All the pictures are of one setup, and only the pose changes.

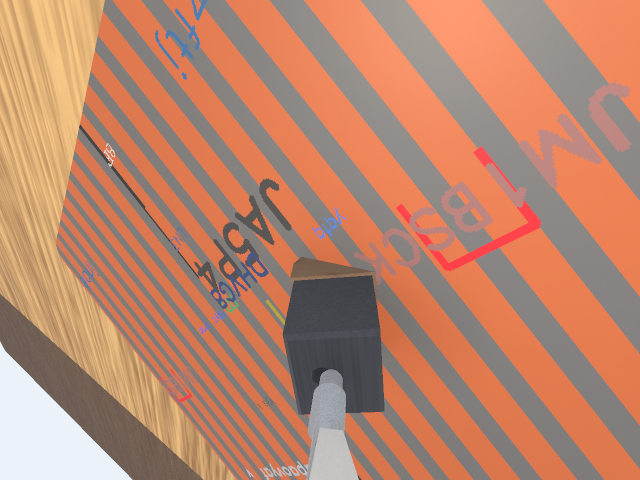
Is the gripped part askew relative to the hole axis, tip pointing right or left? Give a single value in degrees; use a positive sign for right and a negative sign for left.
3

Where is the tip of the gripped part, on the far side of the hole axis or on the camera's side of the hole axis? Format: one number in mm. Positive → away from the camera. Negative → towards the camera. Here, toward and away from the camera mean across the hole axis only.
-1

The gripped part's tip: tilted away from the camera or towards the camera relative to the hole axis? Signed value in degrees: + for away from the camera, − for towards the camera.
8

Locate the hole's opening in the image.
[322, 376]

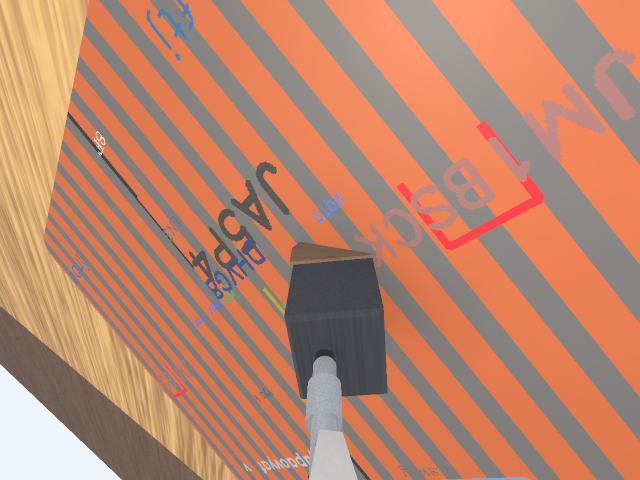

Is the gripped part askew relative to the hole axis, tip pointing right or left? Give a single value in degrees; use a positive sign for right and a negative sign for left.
0

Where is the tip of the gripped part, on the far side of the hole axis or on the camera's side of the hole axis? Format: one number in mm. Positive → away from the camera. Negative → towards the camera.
0

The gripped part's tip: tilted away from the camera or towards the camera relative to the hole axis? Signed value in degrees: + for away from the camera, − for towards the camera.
0

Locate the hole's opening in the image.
[324, 358]

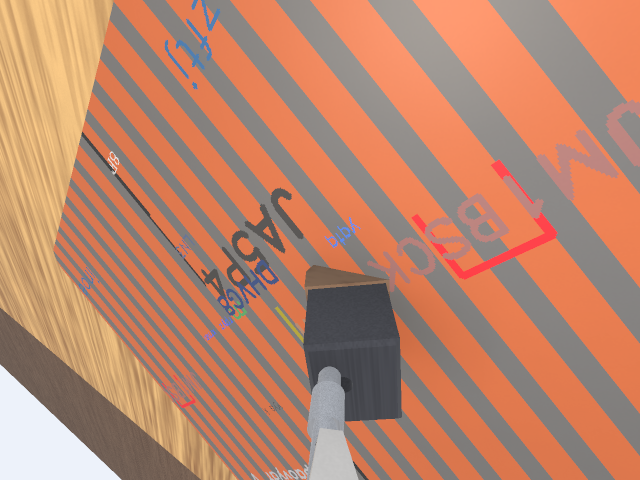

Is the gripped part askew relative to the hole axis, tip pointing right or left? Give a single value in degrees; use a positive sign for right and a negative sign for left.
3

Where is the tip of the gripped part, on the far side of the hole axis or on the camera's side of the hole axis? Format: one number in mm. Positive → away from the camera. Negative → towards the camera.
-6

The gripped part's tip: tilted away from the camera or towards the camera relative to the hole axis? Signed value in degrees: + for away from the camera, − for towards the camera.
7

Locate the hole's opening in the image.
[341, 385]

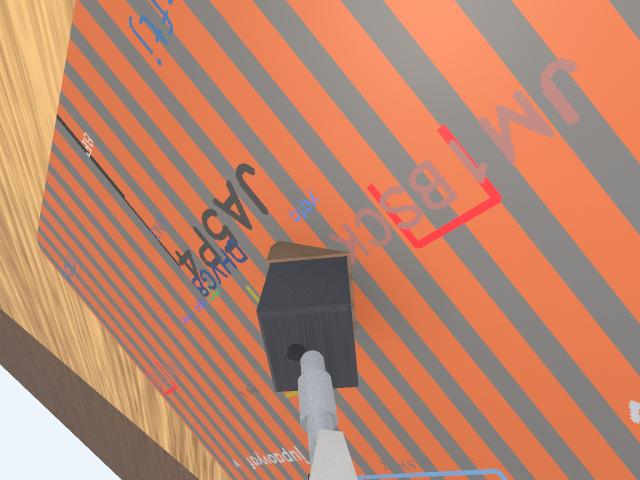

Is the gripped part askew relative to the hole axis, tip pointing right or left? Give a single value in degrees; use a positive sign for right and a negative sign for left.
-8

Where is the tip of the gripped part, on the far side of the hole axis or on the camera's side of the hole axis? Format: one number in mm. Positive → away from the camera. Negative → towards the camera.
-5

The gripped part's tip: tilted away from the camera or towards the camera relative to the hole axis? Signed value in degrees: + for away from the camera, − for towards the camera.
-4

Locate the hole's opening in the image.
[296, 352]

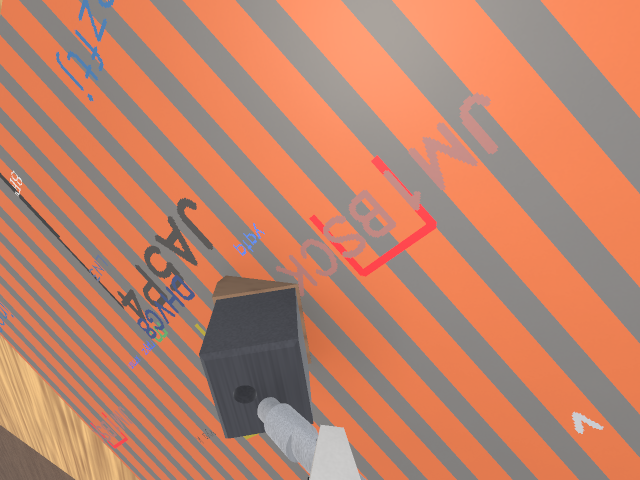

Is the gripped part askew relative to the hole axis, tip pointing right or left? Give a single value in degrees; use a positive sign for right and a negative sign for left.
-26

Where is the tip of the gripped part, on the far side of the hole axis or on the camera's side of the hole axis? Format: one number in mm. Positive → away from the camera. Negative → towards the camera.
1

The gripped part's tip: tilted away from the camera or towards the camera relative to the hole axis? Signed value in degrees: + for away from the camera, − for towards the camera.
22

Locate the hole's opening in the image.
[245, 394]

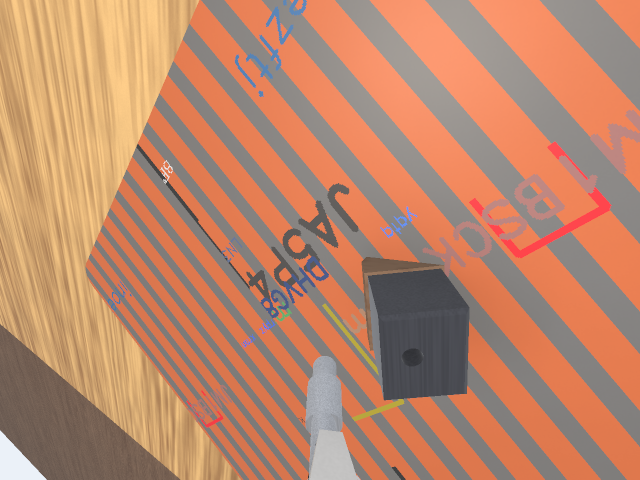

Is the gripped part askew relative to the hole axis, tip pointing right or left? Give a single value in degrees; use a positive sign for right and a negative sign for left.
2

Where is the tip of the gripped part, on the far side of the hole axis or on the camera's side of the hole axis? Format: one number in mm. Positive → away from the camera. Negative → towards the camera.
-12

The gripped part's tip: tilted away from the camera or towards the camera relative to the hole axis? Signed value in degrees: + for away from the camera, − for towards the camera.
-6

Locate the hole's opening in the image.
[412, 357]

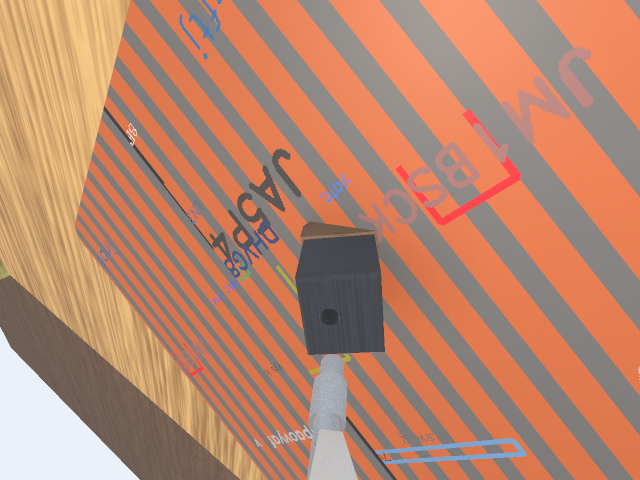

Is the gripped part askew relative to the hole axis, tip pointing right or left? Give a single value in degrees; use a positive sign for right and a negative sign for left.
2

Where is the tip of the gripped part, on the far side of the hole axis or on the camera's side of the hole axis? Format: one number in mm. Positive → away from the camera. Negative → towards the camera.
0

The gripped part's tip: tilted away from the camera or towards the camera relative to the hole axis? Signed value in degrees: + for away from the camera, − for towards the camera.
-2

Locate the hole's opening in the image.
[329, 317]
